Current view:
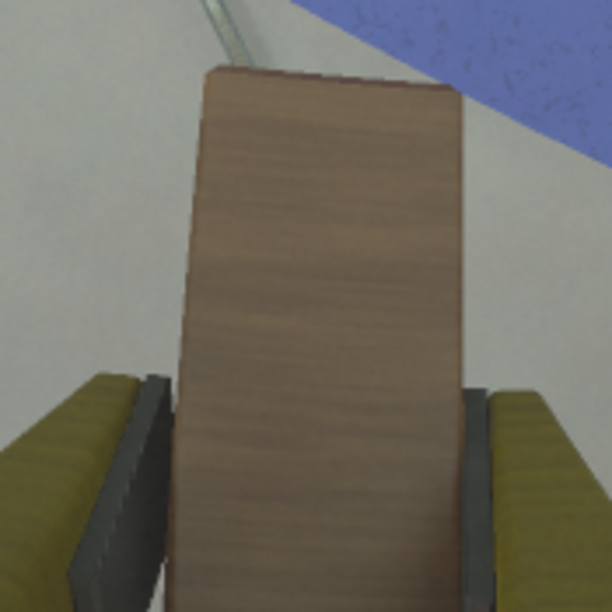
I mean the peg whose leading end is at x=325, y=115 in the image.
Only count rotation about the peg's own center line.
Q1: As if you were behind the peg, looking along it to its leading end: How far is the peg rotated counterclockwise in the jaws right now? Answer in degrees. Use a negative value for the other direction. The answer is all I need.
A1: -10
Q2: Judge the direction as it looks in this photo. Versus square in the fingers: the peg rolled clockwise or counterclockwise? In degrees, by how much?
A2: 10 degrees clockwise
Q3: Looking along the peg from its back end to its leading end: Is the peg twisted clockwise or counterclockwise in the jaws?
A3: Clockwise
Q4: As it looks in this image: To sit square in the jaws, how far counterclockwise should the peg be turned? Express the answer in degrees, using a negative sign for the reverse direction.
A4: 10
